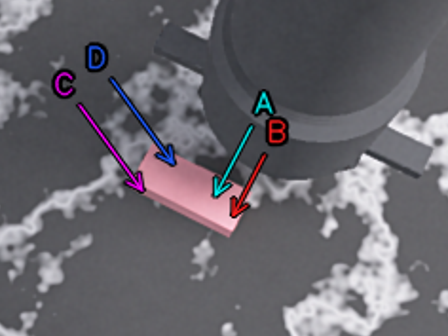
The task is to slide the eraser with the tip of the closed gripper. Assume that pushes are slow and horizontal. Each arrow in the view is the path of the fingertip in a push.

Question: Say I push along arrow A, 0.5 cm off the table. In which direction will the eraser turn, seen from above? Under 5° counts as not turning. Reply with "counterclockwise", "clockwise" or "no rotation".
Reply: clockwise
